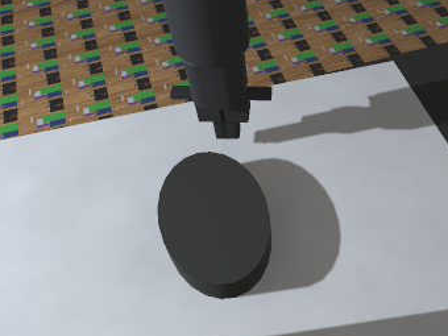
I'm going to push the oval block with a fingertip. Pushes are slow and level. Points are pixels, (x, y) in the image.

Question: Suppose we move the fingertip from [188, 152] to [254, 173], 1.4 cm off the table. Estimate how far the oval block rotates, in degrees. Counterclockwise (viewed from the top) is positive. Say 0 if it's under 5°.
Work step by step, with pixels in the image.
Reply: In the image, it goes mostly right.
The center of mass is at [215, 220].
The push's line passes above the center of mass.
Pushing right, above the center of mass, turns it clockwise.
Answer: -37
